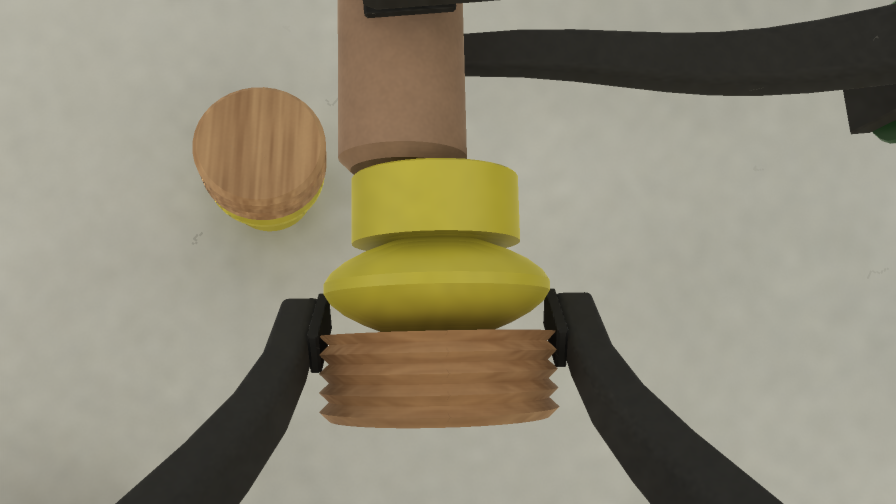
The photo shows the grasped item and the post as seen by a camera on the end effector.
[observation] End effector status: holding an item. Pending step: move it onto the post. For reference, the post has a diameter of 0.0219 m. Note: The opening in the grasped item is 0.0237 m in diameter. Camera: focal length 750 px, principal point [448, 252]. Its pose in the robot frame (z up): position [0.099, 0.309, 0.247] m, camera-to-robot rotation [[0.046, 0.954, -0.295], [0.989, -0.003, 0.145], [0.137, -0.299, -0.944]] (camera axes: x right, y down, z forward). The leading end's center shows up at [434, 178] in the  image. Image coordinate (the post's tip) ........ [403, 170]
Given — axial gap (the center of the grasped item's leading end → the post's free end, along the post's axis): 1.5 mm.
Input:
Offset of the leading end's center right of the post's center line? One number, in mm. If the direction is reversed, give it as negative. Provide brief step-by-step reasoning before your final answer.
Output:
Leading end at [434, 178], post at [403, 170]
Gap along the axis ≈ 1.5 mm
Pushed straight on, it lands at [434, 170]
Its miss has a component of 31.5 px right
Scale that way ≈ 5.88 px/mm
Offset = 31.5 / 5.88 = 5.4 mm
Answer: +5.4
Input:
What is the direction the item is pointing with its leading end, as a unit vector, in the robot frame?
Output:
[-0.99, 0.00, 0.17]
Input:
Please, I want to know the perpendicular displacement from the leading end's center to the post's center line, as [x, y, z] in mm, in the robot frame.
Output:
[-0.1, -5.3, -0.3]
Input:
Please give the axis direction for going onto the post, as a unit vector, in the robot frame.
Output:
[-0.99, 0.00, 0.17]
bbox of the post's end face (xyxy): [350, 156, 455, 182]
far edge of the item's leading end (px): [433, 196]
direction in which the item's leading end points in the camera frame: [-0.02, -0.99, 0.13]
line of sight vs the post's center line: 76°
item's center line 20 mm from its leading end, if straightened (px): [437, 296]
